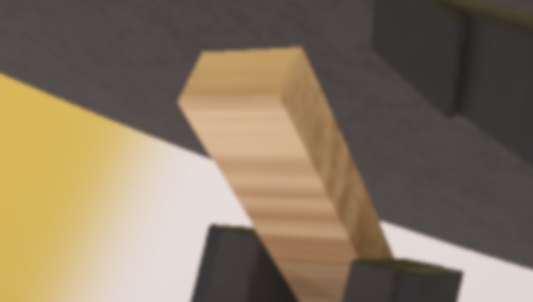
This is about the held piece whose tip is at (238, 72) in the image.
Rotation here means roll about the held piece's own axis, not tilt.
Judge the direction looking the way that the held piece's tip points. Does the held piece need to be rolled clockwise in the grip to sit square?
no

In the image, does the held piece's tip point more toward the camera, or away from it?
toward
